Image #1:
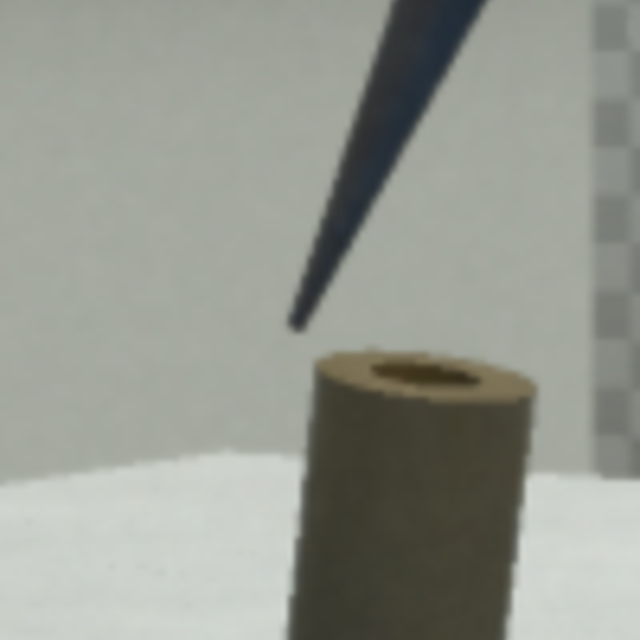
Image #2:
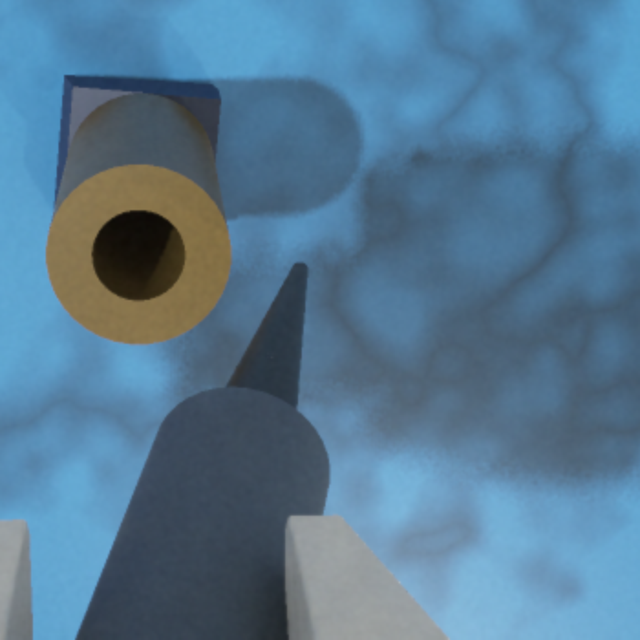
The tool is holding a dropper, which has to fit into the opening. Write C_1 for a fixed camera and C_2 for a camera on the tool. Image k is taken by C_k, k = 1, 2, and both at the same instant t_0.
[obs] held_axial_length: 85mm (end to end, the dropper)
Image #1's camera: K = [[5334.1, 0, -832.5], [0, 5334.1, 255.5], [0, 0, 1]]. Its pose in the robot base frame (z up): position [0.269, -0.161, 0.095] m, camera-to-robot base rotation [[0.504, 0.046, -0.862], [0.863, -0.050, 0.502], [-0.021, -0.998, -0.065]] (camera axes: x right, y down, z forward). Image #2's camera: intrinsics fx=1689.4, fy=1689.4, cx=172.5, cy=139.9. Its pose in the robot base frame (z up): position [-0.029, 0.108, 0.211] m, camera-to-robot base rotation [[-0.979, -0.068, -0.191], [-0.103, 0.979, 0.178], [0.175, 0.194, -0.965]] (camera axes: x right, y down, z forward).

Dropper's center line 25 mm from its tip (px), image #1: (412, 60)

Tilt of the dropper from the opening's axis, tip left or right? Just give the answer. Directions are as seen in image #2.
Right

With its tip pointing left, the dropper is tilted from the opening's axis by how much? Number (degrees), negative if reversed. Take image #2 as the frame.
-12
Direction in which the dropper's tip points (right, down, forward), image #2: [0.20, -0.37, 0.91]
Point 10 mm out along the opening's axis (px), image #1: (439, 256)

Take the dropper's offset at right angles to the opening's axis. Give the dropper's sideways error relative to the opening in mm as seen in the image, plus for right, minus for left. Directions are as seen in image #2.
+15.7 mm
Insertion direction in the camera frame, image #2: [-0.01, -0.18, 0.98]
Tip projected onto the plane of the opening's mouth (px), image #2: (299, 268)
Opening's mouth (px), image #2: (138, 255)
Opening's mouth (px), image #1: (425, 375)

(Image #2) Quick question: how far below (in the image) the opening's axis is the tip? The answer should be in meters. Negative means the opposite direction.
+0.0013

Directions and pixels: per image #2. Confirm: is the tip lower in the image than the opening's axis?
Yes
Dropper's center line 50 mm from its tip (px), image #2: (206, 579)
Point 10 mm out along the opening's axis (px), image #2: (137, 282)
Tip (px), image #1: (294, 329)

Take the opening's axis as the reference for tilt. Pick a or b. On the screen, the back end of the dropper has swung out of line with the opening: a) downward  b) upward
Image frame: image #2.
a

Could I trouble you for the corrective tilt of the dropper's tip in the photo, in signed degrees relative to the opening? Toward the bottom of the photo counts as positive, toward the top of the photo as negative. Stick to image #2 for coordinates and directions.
+11°
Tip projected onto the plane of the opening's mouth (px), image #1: (294, 333)
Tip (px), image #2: (300, 269)

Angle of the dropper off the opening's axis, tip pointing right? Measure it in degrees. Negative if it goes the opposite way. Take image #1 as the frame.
-17

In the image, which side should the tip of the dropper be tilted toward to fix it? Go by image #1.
Right
